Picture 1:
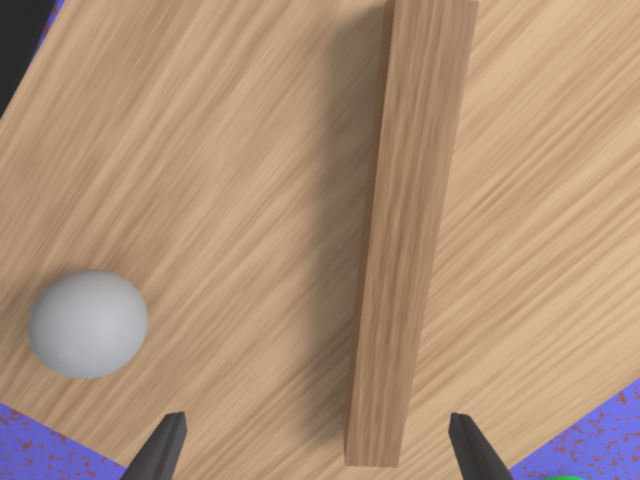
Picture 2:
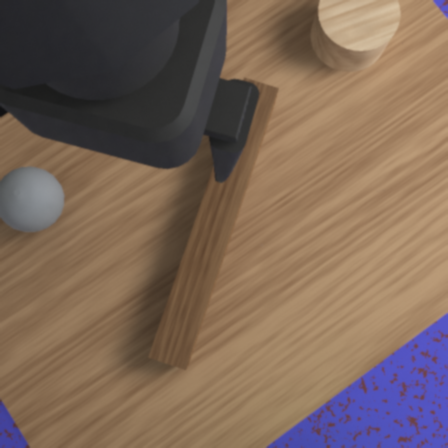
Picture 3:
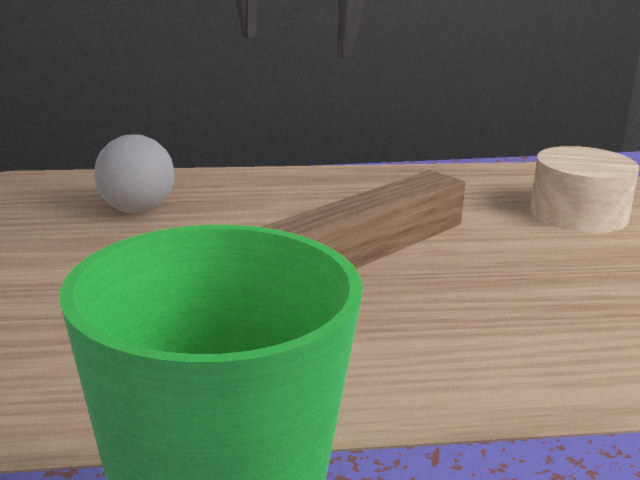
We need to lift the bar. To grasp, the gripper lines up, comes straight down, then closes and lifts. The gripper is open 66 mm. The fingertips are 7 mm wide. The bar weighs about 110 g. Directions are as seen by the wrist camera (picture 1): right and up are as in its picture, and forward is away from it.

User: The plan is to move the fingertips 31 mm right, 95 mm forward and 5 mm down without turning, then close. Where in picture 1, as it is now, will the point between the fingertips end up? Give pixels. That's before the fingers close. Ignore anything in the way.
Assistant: (385, 350)

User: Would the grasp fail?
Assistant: Yes
